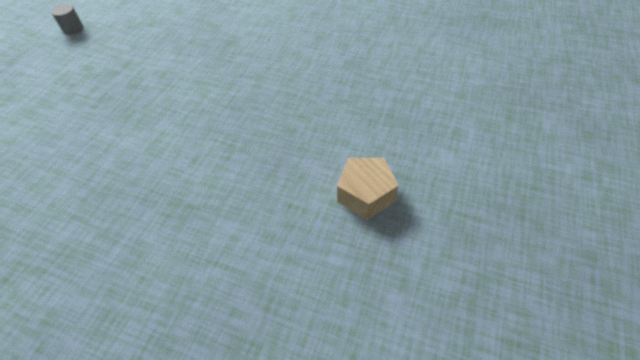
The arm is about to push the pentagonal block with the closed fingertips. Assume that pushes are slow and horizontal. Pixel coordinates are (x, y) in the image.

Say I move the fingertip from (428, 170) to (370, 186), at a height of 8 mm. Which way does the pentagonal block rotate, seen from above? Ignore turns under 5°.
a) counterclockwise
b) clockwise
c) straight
c
